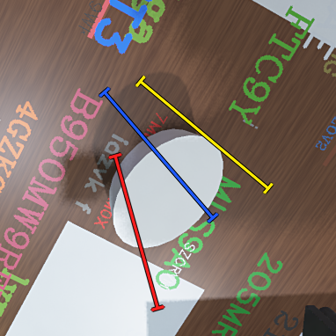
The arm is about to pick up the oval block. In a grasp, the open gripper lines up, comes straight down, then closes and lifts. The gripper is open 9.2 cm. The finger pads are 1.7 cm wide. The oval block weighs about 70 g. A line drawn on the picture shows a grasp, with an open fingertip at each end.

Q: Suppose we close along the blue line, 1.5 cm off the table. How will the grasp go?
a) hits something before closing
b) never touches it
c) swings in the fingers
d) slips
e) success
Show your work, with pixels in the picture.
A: Open fingertips: (104, 92) and (212, 217)
Way in: clear.
The fingers overlap it by 2.1 cm from their tips.
Width at the pads: 4.2 cm
Once gripped, the pads press on it head-on.
Weight: about 70 g
Center of mass: (159, 184), 1.0 cm horizontally from the middle of where it's gripped
The pads can hold that.
Answer: e
